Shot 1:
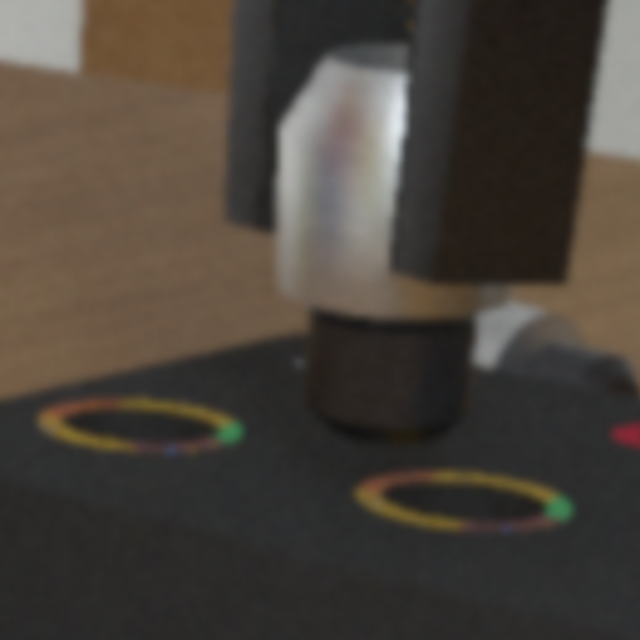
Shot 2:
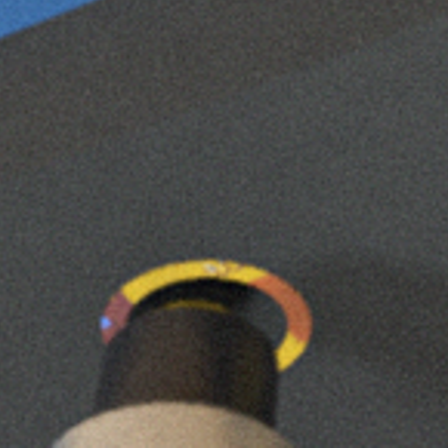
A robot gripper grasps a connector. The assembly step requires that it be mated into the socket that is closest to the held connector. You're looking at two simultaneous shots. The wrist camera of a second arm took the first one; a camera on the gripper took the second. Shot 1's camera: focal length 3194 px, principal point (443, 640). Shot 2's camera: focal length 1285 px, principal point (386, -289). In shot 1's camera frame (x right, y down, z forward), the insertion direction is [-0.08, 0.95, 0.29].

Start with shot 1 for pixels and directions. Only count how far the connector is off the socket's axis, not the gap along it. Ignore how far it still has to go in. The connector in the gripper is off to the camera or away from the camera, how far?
To the camera, 5.7 mm.
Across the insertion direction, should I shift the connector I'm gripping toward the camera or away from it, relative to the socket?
I should shift it away from the camera.
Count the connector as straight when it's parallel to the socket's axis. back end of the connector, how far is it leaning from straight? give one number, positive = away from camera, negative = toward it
-3.3°
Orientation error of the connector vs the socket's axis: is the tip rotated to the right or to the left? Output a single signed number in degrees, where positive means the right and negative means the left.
+1.1
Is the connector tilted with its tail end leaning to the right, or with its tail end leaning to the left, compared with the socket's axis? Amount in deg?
Left, 1.1°
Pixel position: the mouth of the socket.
(464, 501)
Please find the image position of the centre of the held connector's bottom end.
(386, 427)
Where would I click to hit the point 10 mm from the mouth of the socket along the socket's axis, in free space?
(472, 403)
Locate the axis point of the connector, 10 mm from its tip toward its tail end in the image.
(392, 328)
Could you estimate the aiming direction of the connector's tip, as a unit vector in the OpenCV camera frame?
[-0.06, 0.94, 0.35]
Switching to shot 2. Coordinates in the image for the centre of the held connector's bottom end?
(194, 342)
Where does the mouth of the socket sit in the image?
(207, 328)
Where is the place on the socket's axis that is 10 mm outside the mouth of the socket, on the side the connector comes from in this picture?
(200, 421)
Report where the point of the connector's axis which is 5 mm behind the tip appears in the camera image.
(188, 391)
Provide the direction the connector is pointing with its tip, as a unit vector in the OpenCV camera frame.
[-0.02, -0.46, 0.89]
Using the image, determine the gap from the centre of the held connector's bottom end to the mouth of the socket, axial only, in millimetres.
8.2 mm
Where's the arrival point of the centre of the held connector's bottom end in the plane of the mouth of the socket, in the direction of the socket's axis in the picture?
(200, 266)
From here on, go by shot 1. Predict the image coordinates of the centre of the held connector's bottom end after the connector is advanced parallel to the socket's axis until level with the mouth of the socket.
(380, 508)
